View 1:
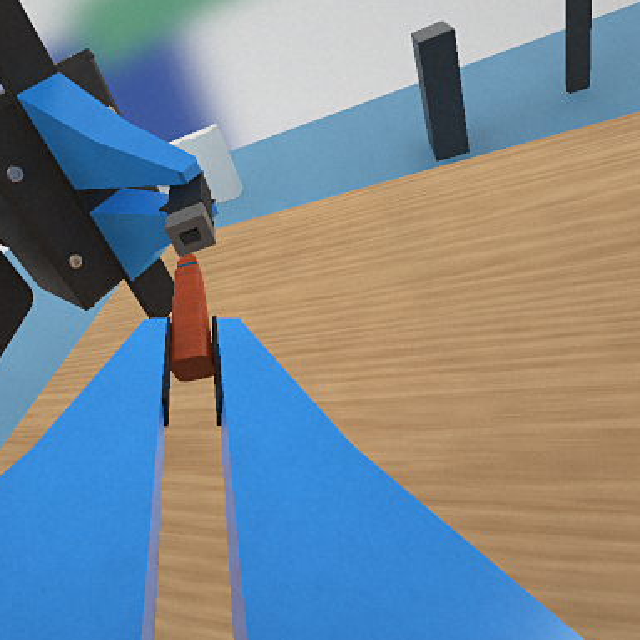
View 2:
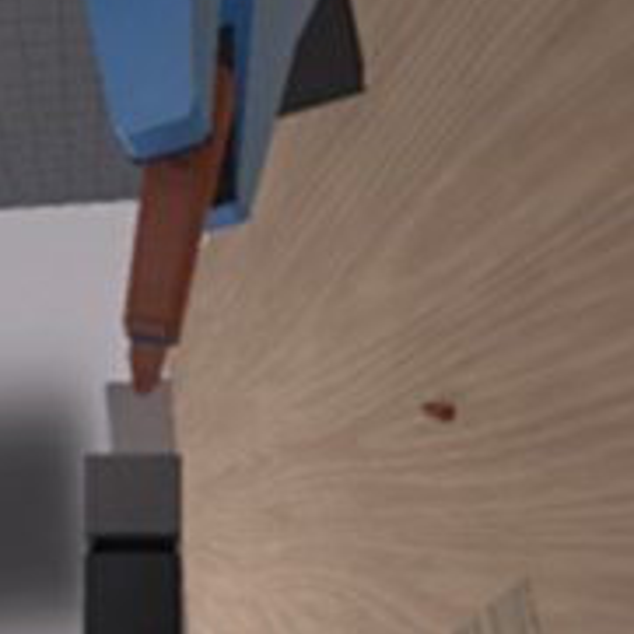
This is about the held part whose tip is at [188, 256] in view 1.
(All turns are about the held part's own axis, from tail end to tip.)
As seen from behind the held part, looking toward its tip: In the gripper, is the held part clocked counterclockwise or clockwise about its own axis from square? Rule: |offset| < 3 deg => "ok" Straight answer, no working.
counterclockwise

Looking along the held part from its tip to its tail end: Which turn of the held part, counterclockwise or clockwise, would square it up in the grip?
counterclockwise

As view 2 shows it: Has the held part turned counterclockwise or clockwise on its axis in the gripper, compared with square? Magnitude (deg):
clockwise, 18 deg

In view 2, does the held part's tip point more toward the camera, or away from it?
toward
